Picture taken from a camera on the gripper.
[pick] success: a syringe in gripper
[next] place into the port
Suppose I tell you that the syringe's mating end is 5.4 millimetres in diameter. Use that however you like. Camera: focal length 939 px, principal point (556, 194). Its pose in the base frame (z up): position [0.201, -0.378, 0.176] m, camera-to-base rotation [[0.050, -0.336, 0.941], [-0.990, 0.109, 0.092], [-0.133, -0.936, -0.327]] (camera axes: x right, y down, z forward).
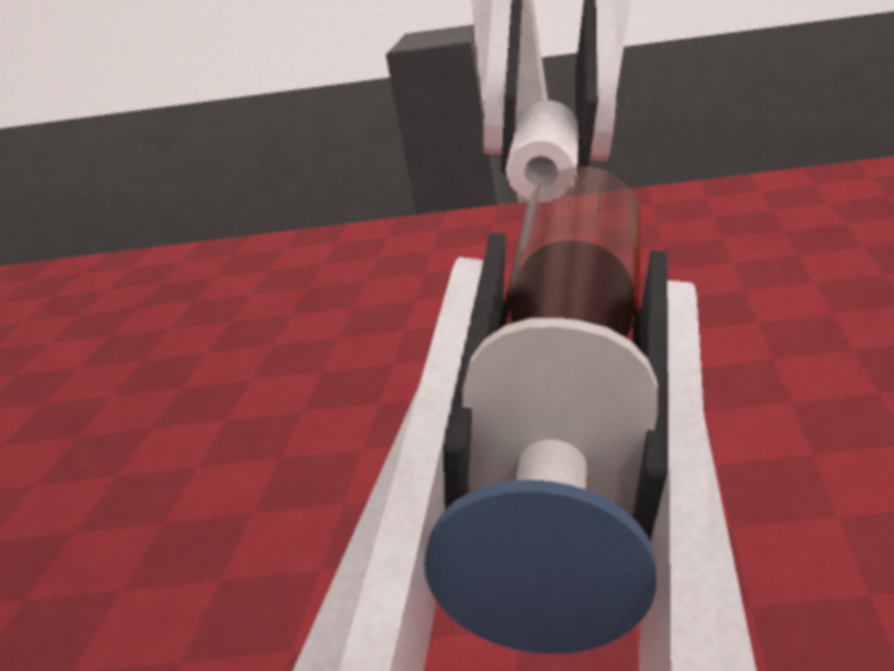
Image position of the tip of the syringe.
(587, 177)
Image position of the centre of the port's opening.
(541, 171)
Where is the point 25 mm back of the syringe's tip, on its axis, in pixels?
(579, 250)
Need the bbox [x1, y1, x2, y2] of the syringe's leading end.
[575, 166, 600, 188]
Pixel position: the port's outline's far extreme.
(539, 187)
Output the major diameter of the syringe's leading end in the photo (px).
24
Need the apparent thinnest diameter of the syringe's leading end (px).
22
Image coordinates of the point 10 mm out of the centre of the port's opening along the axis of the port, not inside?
(537, 192)
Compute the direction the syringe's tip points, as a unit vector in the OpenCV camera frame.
[0.08, -0.47, 0.88]
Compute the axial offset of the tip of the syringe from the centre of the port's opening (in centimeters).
0.13
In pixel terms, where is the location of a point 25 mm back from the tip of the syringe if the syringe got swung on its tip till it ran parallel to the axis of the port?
(585, 236)
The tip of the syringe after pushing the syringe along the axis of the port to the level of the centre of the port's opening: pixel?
(588, 174)
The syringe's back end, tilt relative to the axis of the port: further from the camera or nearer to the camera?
Further
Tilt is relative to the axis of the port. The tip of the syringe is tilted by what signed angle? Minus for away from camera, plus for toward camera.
+6°
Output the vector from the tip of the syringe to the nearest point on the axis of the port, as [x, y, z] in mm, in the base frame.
[-0.1, 8.2, 1.5]
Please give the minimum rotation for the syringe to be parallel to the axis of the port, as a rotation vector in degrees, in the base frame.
[0, 5, 3]
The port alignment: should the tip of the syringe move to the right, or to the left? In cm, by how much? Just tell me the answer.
0.84 cm left
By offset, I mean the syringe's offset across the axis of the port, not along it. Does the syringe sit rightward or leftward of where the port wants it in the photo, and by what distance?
Rightward, 8.4 mm
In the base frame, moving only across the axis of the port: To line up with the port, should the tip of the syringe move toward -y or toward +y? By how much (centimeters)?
0.82 cm +y
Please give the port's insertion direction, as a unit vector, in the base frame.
[1.00, 0.00, 0.05]
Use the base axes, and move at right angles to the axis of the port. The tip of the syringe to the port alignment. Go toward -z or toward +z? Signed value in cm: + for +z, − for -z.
0.15
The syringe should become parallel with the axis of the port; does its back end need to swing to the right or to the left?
Right
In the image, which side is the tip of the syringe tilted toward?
Right
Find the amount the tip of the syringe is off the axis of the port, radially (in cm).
0.84
